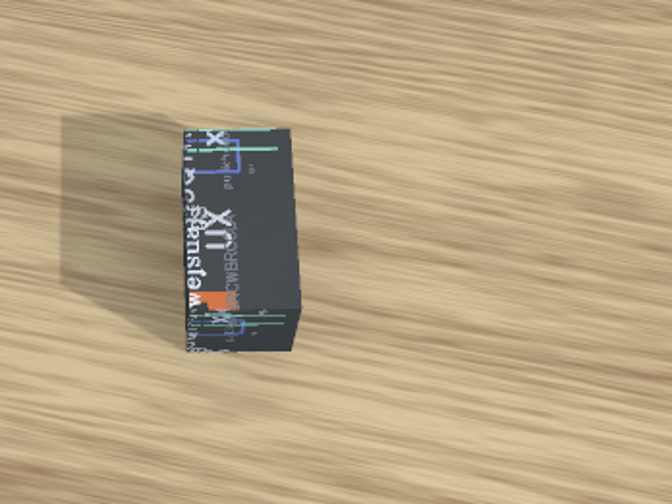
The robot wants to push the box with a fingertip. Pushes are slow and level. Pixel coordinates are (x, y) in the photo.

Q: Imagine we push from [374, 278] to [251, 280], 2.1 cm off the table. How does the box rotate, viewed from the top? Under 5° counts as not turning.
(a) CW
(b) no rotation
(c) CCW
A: a
